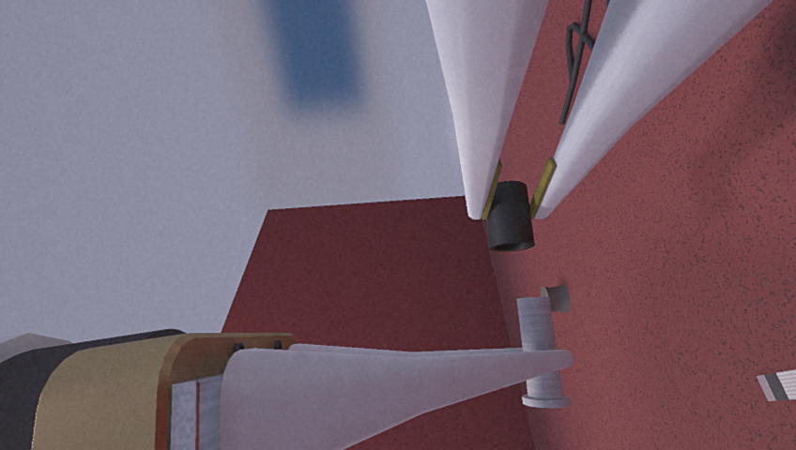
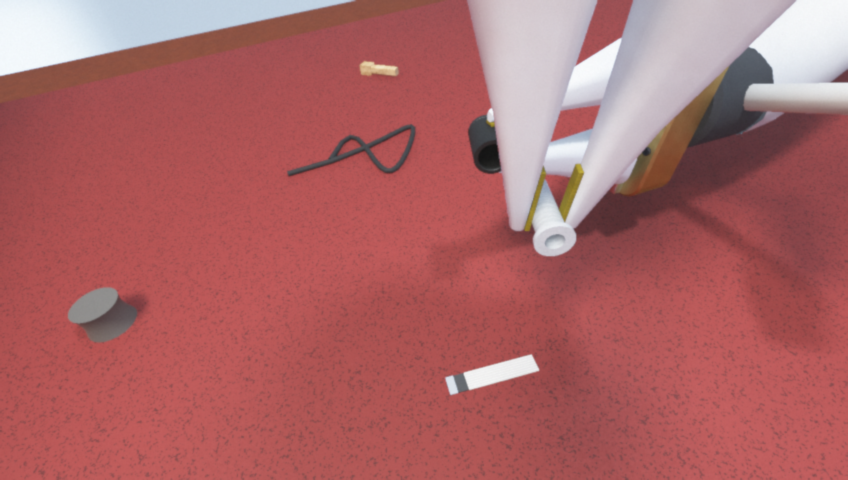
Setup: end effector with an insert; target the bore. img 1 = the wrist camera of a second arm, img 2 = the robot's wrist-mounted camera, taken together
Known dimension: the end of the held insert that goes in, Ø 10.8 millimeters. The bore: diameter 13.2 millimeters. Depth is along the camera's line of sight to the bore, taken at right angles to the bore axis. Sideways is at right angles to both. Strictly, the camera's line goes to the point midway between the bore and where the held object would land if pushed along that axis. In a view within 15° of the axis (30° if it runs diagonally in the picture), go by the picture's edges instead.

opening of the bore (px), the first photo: [511, 247]
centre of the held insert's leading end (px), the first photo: [532, 298]
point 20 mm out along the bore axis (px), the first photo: [517, 298]
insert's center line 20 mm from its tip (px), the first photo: [540, 359]
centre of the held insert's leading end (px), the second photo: [533, 186]
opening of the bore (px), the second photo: [492, 157]
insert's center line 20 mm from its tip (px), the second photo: [545, 217]
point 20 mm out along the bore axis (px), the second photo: [500, 183]
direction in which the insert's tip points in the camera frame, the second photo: [-0.02, -0.67, 0.74]
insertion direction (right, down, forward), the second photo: [-0.02, -0.67, 0.74]
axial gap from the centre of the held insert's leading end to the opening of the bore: 21.4 mm
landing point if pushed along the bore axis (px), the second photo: [523, 159]
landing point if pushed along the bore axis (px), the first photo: [525, 238]
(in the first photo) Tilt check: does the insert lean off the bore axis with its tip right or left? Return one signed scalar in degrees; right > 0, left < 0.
0
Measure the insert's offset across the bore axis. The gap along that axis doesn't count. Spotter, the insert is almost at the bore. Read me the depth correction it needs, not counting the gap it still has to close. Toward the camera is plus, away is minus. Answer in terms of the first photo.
-12.8 mm
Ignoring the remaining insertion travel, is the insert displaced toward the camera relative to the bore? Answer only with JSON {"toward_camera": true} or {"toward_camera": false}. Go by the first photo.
{"toward_camera": true}
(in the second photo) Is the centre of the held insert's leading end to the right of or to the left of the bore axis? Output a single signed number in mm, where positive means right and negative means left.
12.3
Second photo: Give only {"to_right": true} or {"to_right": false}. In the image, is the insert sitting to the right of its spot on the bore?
{"to_right": true}
